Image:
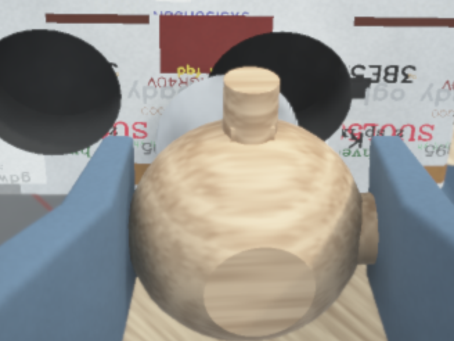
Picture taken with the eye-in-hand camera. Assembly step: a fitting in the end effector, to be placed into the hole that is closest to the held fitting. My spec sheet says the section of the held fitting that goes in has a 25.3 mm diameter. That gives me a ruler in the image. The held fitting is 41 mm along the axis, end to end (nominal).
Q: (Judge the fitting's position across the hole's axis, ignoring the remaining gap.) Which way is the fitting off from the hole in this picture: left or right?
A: left

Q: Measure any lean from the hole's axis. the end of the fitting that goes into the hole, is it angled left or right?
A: left

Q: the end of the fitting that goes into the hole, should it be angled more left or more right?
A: right

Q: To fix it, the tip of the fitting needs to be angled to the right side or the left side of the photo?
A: It needs to be angled to the right side.

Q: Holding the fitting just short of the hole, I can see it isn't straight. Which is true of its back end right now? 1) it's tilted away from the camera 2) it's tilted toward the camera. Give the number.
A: 2

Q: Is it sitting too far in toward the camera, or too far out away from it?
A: Too far out away from it

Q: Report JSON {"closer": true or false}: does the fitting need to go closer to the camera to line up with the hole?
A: {"closer": true}

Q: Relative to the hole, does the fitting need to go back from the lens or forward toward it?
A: Forward toward the lens, 6 mm.
